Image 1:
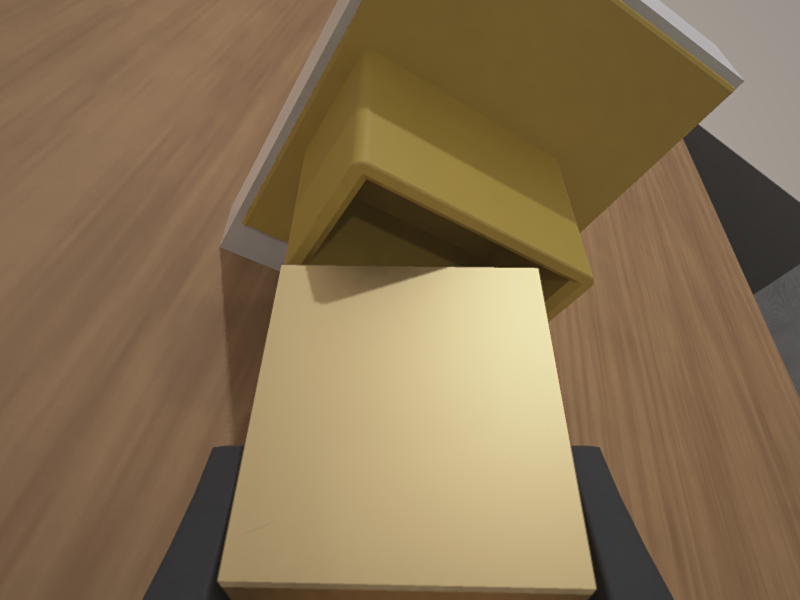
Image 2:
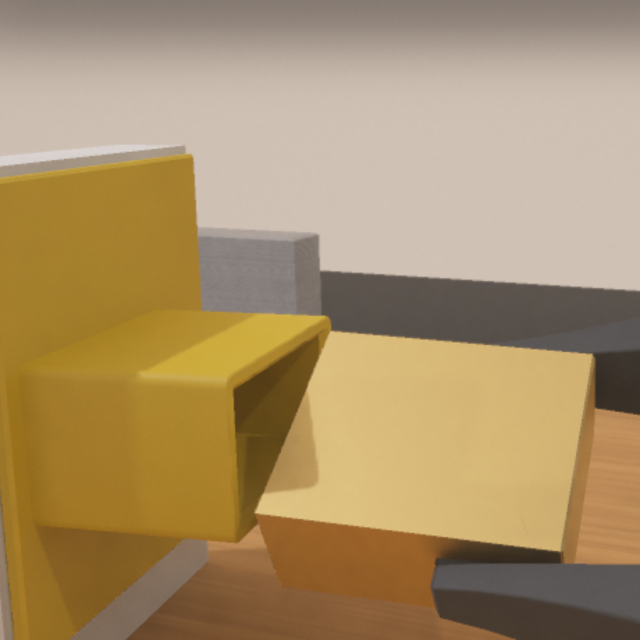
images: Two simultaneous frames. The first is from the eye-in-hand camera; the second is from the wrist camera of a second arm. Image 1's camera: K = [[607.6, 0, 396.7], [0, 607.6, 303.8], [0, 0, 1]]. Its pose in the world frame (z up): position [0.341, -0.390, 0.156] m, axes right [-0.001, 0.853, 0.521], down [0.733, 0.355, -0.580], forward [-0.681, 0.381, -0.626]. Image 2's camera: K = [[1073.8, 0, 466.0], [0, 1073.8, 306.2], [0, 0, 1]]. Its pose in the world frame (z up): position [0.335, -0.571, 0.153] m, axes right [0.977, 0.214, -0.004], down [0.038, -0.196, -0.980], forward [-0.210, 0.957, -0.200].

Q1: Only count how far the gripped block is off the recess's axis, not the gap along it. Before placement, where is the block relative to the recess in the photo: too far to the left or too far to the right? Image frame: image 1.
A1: It's too far to the left.
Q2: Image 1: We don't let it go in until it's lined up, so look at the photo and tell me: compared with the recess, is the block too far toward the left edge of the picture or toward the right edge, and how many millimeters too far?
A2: Toward the left edge, 7.9 mm
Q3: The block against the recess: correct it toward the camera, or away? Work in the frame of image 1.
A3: toward the camera
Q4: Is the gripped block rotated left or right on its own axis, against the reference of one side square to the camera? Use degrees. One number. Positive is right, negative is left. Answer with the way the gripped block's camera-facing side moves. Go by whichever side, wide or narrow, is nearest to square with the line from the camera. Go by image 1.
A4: 0
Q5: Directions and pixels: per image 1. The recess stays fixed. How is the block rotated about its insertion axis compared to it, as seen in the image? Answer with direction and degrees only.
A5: counterclockwise 32 degrees
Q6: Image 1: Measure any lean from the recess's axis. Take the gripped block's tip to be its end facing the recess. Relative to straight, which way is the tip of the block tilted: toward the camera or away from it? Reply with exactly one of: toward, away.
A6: toward
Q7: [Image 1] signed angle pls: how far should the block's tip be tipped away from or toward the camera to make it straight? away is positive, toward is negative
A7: +2°
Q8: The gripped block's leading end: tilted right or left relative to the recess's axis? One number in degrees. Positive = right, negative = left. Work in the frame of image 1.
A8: 1
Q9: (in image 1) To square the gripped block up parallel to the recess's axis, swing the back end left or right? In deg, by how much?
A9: 1 degree right
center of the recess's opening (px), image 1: (440, 278)
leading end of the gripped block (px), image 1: (408, 306)
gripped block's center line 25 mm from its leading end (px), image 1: (407, 394)
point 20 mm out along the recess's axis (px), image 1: (444, 341)
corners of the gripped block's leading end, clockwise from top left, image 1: (285, 265), (534, 268), (516, 343), (300, 340)
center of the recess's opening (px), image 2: (288, 418)
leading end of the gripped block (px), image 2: (304, 453)
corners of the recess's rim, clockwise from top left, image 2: (237, 393), (325, 335), (328, 439), (243, 519)
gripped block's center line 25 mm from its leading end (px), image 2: (401, 464)
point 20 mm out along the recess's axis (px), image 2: (364, 423)
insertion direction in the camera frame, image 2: [-0.98, -0.04, 0.21]
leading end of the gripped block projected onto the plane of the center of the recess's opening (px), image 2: (282, 452)
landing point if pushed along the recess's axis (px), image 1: (408, 289)
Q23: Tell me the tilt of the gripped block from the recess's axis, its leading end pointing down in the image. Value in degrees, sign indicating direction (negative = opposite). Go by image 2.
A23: -2
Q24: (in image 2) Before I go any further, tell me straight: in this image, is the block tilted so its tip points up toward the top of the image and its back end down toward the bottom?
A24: Yes
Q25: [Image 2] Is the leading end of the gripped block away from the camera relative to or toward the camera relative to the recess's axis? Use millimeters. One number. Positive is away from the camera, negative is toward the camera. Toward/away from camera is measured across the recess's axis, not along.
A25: -1.9
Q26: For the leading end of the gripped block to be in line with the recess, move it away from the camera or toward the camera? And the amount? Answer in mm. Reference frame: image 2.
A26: 1.9 mm away
